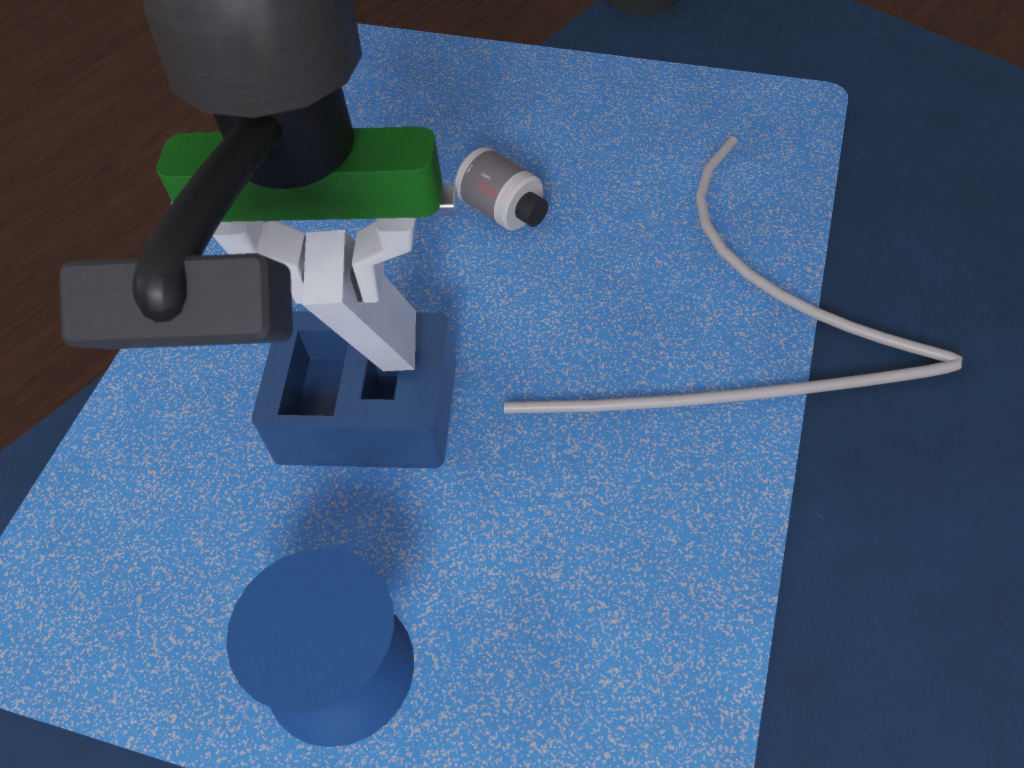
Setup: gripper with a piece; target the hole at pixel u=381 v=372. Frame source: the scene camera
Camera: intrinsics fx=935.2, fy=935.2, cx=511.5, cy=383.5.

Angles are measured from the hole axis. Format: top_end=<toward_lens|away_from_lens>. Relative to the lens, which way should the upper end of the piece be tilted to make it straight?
top_end=away_from_lens

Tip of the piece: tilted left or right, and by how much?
Right by 12°

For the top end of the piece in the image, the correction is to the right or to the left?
right

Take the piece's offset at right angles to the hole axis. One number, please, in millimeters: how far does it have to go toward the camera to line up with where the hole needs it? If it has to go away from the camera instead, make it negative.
+9.8 mm

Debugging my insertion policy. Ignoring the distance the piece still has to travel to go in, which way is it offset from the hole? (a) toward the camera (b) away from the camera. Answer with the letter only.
b

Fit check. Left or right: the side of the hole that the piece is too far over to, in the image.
Right

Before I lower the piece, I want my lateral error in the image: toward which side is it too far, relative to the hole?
The right.
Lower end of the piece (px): (399, 341)
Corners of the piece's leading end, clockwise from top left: (384, 313), (415, 311), (414, 369), (383, 371)
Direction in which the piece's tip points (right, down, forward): [0.18, 0.24, 0.95]
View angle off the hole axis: 37°
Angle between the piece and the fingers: 21°
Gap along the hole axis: 10.0 mm
